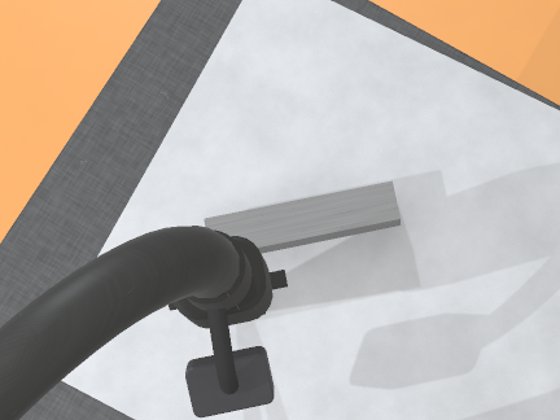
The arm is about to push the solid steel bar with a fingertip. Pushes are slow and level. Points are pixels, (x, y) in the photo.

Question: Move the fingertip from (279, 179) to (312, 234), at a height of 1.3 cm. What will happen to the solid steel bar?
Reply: It slides along with almost no turn.
